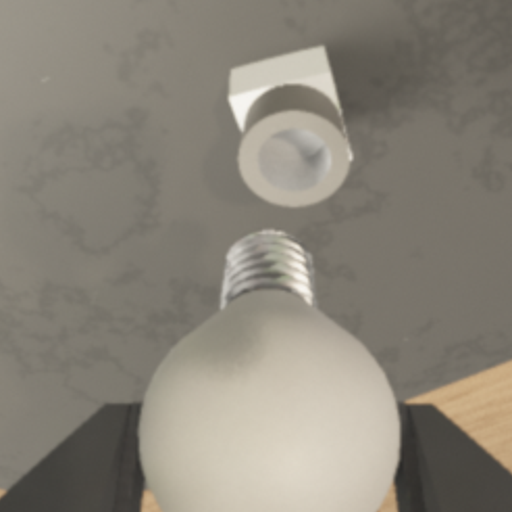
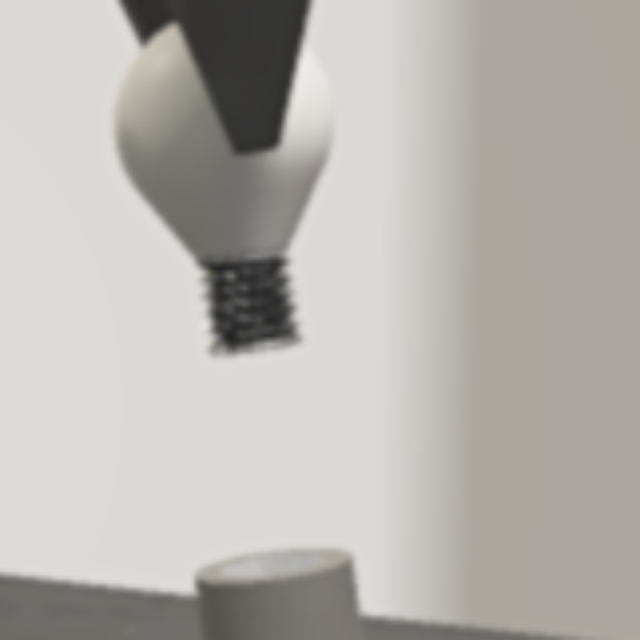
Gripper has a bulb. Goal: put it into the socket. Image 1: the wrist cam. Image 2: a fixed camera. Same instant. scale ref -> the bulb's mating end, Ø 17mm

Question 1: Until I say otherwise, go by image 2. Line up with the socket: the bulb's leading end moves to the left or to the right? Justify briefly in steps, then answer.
Leading end at [255, 348], socket at [272, 565]
Gap along the axis ≈ 38.5 mm
Pushed straight in, it lands at [285, 568]
Its miss has a component of 12.4 px to the right
Scale that way ≈ 5.86 px/mm
Offset = 12.4 / 5.86 = 2.1 mm
Answer: Left
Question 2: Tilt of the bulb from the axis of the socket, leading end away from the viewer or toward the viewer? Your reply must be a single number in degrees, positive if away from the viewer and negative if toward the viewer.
-1
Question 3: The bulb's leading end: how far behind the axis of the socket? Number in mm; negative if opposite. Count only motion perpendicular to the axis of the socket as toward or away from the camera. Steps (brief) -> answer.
Image 2: leading end at [255, 348], socket at [272, 565]
Image 1: leading end at [268, 262], socket at [294, 161]
Let g be the gap along the axis, d the offset away from image 2's camera, and s the offset to the right in image 2
s ≈ 2.1 mm
In image 2 it looks 37.0 mm out along the axis: 0.98 g + 0.18 d = 37.0
In image 1 it looks -5.5 mm across the axis (right is positive): 0.98 d - 0.21 s = -5.5
Solving: g = 38.7 mm, d = -5.2 mm
Answer: -5.2
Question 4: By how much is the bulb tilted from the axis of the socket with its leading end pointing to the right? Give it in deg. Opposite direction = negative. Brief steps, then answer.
Leading end at [255, 348]
30 mm back along its center line: [230, 173]
If it were straight, that would be at [232, 174]
The difference has a component of 1.3 px to the left
At about 5.95 px/mm, that's 1.3 / 5.95 = 0.2 mm
Its tail end leans asin(0.2 / 30) = 0° that way
Answer: 0
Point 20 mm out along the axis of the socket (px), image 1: [295, 204]
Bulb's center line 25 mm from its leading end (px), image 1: [269, 362]
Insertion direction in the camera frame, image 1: [0.02, -0.79, 0.61]
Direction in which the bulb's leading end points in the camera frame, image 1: [0.00, -0.79, 0.61]
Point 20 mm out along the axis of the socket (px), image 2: [257, 451]
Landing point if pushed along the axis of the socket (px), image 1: [272, 165]
